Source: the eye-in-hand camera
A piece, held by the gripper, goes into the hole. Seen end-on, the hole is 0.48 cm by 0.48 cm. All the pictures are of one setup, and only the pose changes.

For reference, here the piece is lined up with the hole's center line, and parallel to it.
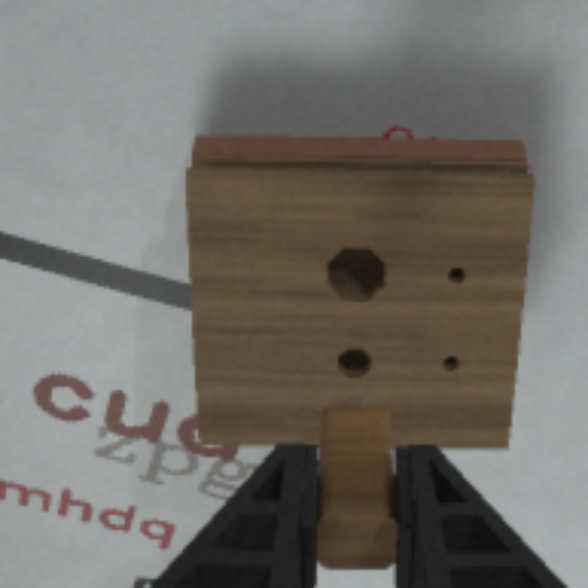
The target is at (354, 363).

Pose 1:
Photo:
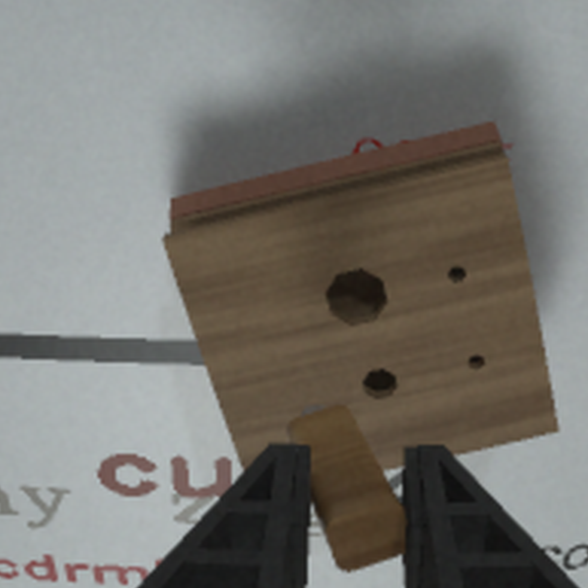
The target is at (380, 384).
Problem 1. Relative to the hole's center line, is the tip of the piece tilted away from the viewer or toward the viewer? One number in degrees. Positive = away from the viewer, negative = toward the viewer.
4
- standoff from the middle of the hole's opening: 10 mm

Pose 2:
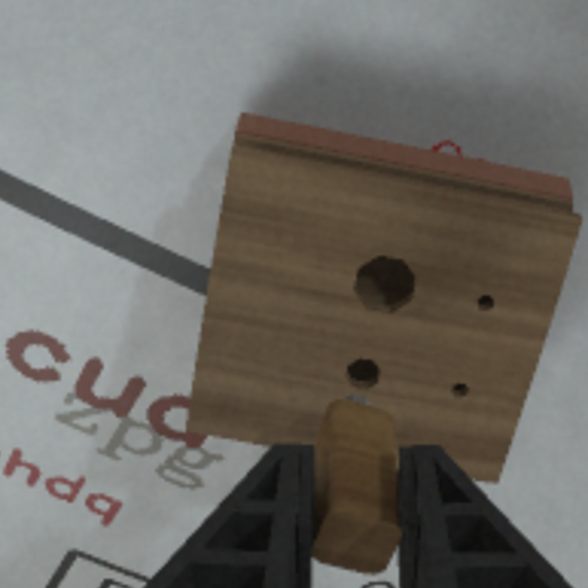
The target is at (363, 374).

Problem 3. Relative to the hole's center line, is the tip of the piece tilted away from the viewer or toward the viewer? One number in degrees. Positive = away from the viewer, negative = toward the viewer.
-1
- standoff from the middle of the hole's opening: 8 mm

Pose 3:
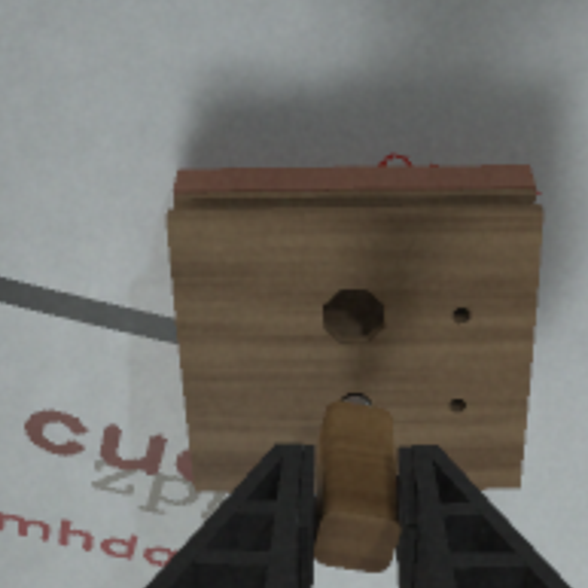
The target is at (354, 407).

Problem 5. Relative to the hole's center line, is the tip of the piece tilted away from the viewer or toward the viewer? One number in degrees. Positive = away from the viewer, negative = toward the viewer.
2
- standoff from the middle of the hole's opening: 2 mm

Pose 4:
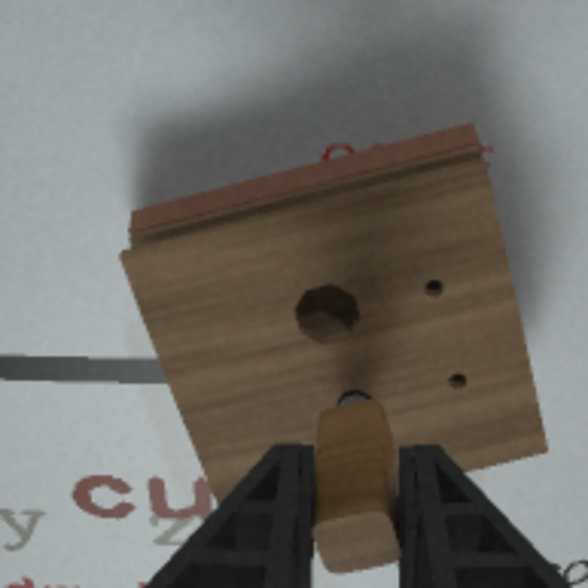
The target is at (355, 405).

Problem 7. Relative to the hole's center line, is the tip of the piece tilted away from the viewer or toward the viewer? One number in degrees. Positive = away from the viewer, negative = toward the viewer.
0
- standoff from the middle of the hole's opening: 0 mm

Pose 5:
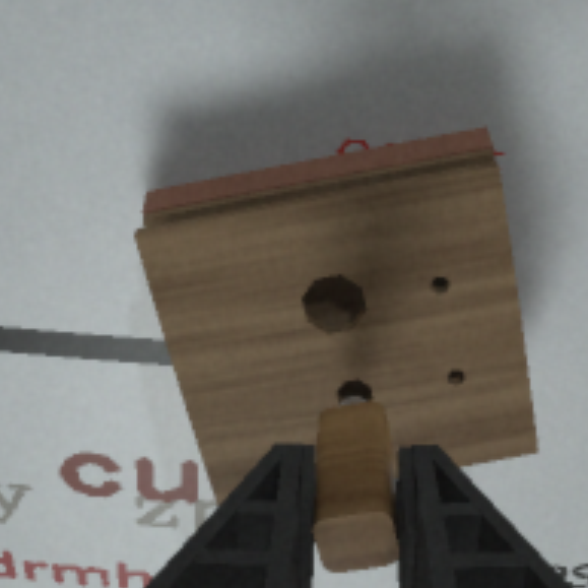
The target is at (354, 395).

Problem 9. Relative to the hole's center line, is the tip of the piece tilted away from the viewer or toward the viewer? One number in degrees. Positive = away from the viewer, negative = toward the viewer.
0
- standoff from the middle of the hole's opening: 3 mm

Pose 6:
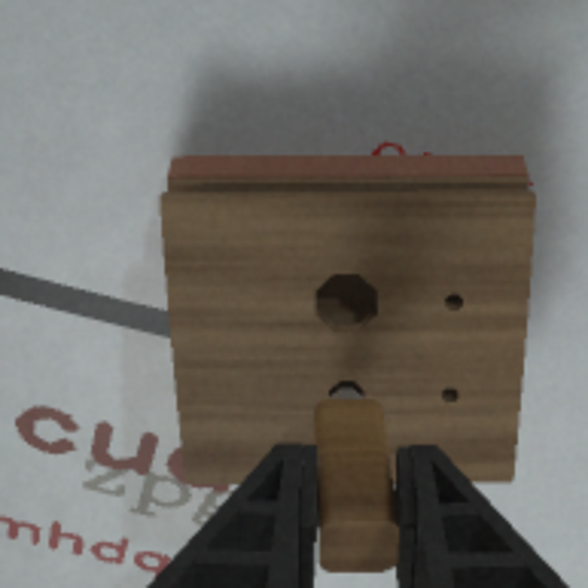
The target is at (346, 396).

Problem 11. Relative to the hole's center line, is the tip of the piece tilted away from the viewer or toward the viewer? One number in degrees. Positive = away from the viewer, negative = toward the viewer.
-4
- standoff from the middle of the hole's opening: 2 mm

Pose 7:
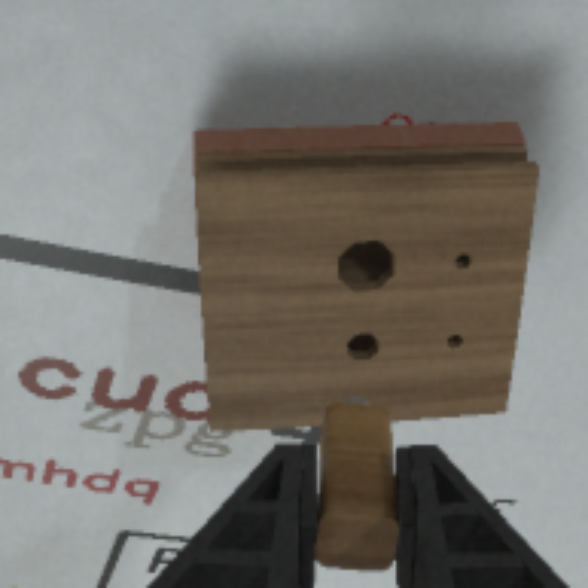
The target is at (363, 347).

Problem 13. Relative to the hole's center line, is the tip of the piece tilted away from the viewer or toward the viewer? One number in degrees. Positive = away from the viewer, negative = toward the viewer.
9
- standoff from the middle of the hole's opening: 17 mm
